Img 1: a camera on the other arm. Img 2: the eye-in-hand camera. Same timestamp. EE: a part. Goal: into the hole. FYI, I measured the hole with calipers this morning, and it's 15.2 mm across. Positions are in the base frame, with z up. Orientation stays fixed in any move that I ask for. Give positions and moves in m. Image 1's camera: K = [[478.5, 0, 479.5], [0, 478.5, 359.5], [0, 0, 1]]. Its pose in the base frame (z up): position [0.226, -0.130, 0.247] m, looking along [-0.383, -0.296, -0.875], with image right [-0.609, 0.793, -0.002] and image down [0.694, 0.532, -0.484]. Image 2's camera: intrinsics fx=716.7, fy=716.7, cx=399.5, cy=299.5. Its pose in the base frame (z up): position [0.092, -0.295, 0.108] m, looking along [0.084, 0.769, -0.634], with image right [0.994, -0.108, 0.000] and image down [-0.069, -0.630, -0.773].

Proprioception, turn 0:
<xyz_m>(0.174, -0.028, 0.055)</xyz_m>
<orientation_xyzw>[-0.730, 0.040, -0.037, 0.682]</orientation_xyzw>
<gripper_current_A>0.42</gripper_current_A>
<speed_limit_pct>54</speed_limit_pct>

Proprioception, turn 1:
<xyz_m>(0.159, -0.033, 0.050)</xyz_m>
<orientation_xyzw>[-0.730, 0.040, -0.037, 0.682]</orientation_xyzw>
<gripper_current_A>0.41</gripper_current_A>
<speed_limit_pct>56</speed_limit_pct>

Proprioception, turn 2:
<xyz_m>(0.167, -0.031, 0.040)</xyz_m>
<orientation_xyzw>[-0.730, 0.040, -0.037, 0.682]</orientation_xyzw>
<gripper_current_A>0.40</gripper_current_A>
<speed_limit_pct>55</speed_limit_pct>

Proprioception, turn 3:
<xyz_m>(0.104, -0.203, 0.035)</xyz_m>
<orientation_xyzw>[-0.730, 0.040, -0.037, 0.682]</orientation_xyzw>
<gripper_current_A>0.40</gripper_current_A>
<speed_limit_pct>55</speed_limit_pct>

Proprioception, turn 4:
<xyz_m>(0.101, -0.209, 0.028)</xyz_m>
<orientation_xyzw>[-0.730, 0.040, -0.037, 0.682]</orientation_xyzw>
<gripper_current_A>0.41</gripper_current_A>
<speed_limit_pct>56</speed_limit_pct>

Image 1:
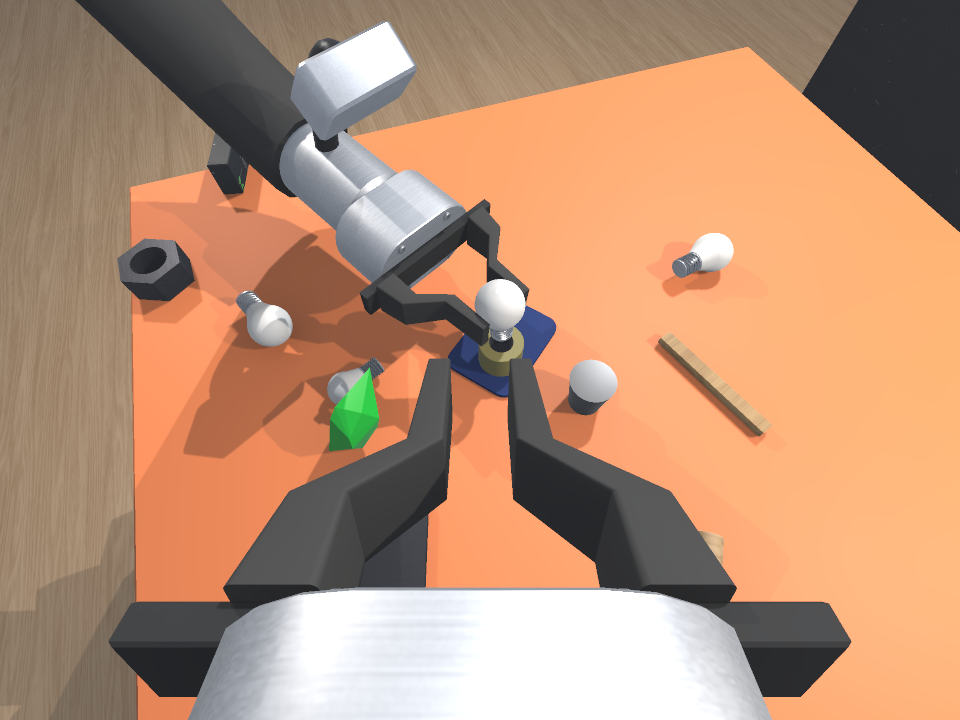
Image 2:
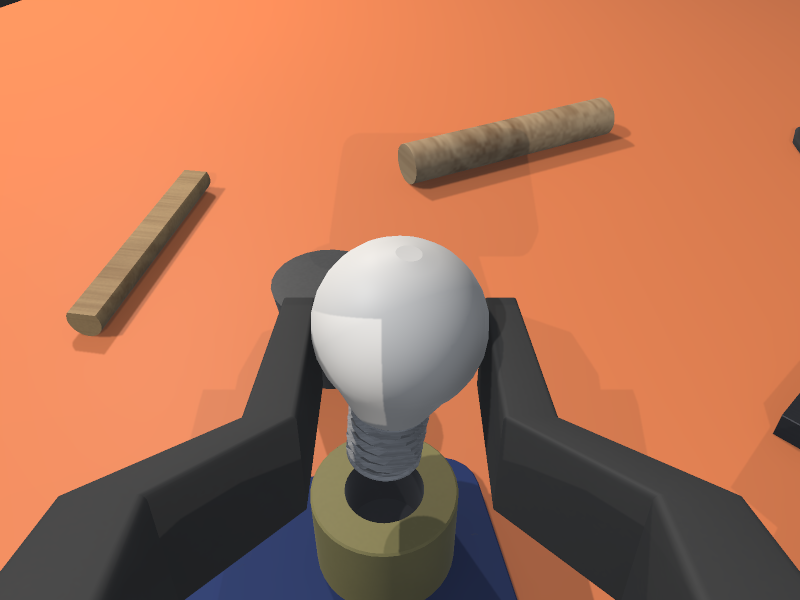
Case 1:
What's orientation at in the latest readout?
[-0.730, 0.040, -0.037, 0.682]
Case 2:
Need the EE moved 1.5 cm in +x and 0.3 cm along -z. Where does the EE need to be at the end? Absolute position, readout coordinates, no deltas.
(0.116, -0.209, 0.025)
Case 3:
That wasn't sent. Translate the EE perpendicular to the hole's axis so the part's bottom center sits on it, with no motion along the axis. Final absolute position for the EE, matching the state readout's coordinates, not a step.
(0.101, -0.209, 0.028)
